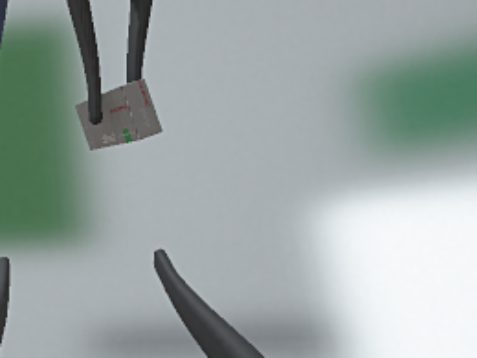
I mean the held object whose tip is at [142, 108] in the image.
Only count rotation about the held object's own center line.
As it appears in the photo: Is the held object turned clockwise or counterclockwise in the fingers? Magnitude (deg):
20° counterclockwise

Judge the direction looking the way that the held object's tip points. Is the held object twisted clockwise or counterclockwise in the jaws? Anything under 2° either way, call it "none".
Clockwise
